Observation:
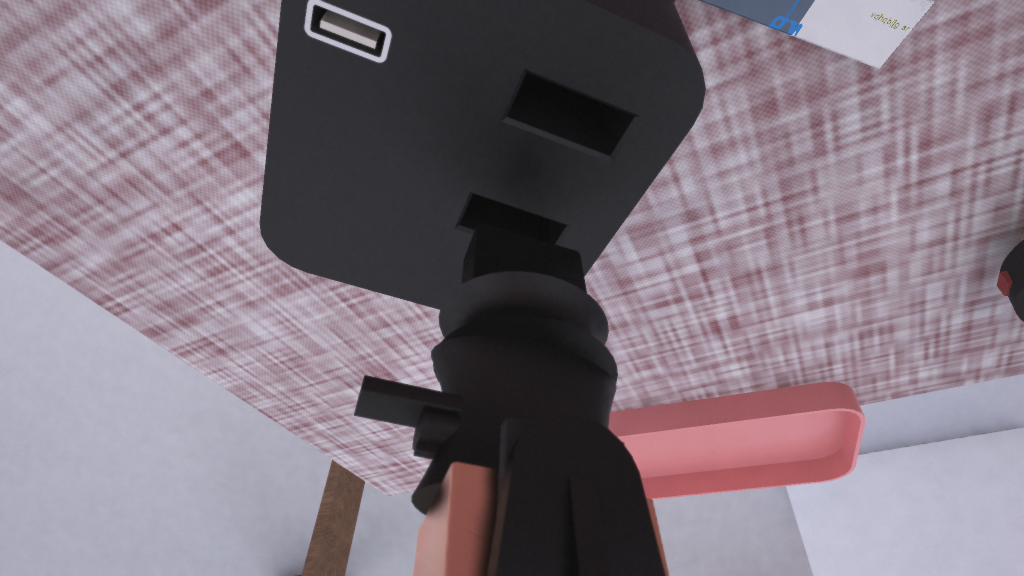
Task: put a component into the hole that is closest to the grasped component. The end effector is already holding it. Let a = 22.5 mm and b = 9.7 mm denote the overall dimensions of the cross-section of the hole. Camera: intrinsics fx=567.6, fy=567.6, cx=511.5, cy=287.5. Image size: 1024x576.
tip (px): [521, 253]
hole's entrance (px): [512, 227]
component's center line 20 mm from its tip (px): [524, 319]
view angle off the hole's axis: 41 degrees
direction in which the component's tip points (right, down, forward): [-0.01, -0.64, 0.77]
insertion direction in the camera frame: [0.03, -0.73, 0.68]
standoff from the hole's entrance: 11.7 mm
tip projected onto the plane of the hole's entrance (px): [522, 217]
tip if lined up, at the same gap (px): [510, 263]
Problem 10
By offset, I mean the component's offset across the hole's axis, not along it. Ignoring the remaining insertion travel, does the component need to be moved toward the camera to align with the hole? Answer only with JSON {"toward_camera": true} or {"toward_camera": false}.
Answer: {"toward_camera": false}
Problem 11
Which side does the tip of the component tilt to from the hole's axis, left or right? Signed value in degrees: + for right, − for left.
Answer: -2
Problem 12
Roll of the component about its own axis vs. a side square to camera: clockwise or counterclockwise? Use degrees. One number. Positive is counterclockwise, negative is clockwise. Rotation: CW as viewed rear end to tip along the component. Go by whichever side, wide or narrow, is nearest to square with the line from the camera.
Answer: -22
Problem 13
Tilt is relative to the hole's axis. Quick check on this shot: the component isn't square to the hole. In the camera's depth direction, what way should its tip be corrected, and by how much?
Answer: Toward the camera, 7°
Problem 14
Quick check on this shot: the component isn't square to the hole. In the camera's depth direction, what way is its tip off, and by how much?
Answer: Away from the camera, 7°
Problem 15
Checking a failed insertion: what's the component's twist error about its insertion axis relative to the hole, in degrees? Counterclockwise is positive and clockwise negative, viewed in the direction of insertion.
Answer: 3°
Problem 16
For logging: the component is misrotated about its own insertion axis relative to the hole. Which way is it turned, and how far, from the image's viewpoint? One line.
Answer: counterclockwise 3 degrees
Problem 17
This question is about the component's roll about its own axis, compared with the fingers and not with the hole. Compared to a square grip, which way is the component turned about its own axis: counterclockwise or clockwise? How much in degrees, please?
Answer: 0 degrees
